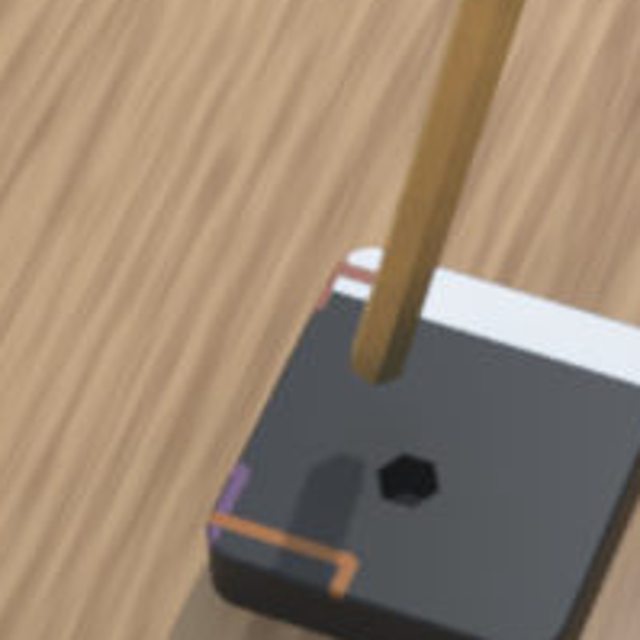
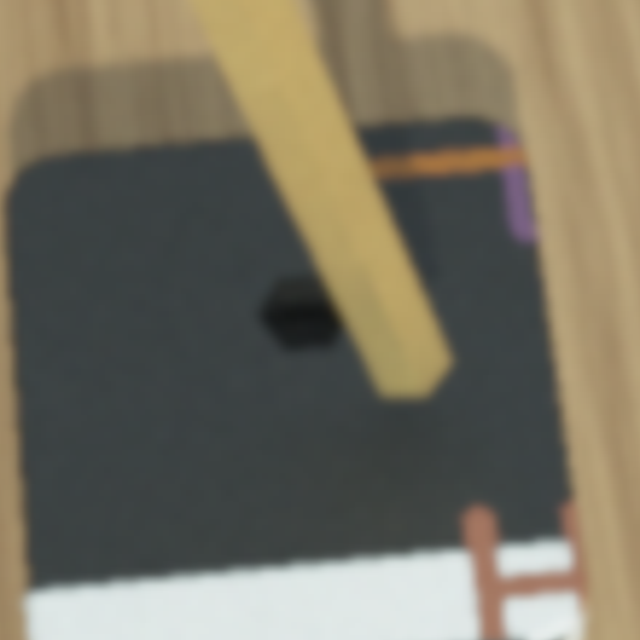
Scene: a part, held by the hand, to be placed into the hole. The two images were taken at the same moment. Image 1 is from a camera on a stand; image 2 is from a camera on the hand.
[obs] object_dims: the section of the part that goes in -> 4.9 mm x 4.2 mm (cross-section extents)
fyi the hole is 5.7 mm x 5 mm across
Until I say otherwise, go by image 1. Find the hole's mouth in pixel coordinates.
[408, 480]
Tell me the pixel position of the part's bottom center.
[376, 363]
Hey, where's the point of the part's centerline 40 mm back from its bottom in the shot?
[466, 84]
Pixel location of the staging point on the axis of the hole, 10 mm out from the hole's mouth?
[407, 410]
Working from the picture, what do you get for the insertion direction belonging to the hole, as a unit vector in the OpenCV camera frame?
[-0.01, 0.61, 0.79]
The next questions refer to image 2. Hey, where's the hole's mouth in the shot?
[305, 312]
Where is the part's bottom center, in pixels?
[409, 363]
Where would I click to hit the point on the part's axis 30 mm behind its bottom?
[288, 101]
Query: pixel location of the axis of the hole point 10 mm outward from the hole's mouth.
[300, 230]
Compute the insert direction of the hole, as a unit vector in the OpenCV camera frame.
[0.02, 0.39, 0.92]
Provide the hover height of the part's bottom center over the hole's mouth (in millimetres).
5.4 mm
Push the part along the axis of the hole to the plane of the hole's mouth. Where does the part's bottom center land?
[409, 404]
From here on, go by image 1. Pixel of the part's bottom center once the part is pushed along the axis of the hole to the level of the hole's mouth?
[377, 401]
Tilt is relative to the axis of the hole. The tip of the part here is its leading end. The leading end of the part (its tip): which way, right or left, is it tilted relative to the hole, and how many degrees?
Left, 10.5°
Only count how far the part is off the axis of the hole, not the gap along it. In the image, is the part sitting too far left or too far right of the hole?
Left
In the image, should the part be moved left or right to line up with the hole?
Right
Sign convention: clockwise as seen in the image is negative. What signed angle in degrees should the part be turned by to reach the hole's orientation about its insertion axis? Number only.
13.4
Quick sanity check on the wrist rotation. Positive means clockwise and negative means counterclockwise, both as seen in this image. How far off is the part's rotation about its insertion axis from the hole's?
13.4°
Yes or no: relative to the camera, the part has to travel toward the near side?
Yes
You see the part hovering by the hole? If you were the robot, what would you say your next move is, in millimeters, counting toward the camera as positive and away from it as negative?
+8.2 mm
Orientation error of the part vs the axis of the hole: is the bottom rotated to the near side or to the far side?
far side
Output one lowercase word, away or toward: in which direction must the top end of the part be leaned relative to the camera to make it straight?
away
